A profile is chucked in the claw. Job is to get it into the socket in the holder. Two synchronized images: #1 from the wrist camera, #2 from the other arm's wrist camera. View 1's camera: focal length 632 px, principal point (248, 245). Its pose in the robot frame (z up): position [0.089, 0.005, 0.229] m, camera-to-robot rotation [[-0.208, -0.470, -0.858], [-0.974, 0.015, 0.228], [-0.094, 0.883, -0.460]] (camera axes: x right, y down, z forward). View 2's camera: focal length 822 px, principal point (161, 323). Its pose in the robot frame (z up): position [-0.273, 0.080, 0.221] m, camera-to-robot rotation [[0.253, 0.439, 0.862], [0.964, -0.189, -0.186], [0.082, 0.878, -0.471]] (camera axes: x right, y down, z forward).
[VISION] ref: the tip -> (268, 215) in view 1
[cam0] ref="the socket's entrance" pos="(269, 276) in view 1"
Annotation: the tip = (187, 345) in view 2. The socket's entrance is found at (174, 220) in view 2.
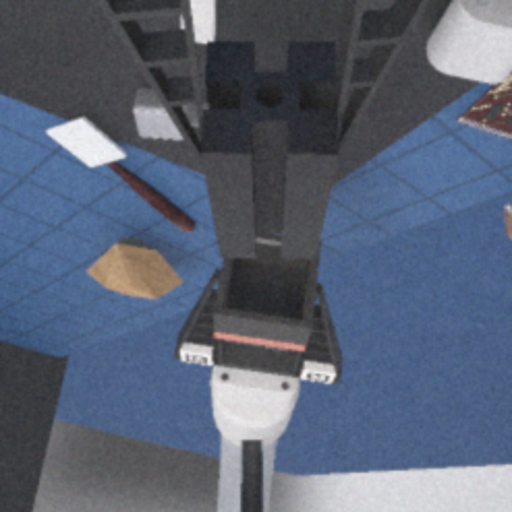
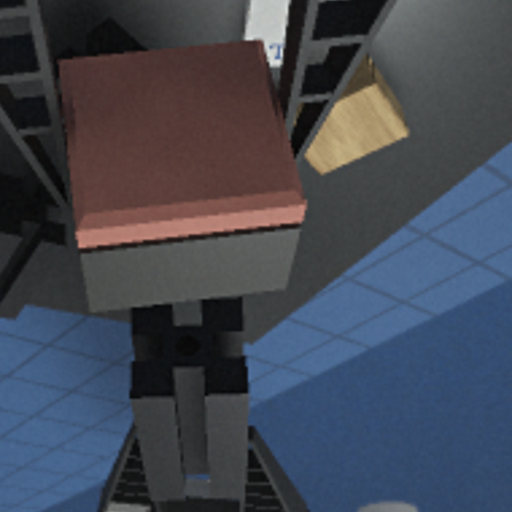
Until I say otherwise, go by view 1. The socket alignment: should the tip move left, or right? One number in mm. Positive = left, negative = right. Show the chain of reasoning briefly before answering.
Tip at (268, 215), socket at (269, 276)
Gap along the axis ≈ 52.9 mm
Pushed straight in, it lands at (259, 282)
Its miss has a component of 8.3 px left
Scale that way ≈ 2.51 px/mm
Offset = 8.3 / 2.51 = 3.3 mm
Final answer: -3.3

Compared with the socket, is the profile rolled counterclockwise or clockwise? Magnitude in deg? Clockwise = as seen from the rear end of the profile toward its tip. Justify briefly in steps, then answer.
Across its tip, its midline runs from (222, 214) to (315, 216)
Matched to the socket, that would run from (222, 209) to (314, 221)
So it's rolled about 7° counterclockwise
Final answer: 7 degrees counterclockwise

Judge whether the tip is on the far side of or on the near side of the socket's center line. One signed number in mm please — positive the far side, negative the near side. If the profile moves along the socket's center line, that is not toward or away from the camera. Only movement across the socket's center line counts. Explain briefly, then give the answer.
View 1: tip at (268, 215), socket at (269, 276)
View 2: tip at (187, 345), socket at (174, 220)
Let g be the gap along the axis, d the offset away from view 1's camera, and s the offset to the right in view 1
s ≈ -3.3 mm
In view 1 it looks 19.5 mm out along the axis: 0.43 g + 0.9 d + 0.01 s = 19.5
In view 2 it looks 32.6 mm out along the axis: 0.57 g - 0.81 d + 0.12 s = 32.6
Solving: g = 52.8 mm, d = -3.5 mm
Final answer: -3.5

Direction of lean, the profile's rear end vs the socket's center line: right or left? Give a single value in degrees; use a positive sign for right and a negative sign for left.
-3

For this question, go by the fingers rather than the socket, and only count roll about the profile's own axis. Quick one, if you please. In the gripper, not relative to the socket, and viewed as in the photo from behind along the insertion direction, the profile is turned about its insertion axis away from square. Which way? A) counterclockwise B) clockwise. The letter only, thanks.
B

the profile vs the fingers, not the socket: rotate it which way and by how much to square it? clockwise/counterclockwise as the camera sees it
counterclockwise, 8°

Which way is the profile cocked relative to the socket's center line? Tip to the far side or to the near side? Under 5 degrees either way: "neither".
Far side
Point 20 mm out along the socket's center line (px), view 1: (272, 253)
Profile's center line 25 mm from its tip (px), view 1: (269, 180)
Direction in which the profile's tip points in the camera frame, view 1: [0.02, 0.36, 0.93]
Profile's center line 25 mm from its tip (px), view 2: (191, 393)
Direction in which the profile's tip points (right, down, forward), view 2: [-0.07, -0.56, -0.82]
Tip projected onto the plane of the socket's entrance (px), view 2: (192, 231)

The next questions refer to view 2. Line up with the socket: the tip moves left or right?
Left

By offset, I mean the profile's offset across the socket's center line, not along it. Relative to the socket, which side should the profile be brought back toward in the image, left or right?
Left

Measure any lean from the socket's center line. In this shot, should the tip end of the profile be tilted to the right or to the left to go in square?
It should be tilted to the right.

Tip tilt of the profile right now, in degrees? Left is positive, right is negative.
+4°
